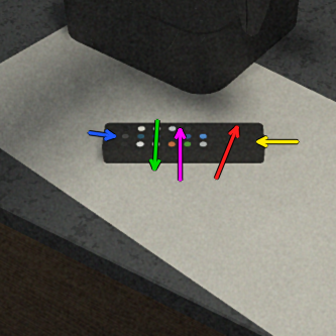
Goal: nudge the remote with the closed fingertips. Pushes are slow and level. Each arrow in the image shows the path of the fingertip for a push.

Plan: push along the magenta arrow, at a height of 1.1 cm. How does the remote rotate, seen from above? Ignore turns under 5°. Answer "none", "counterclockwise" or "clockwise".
clockwise
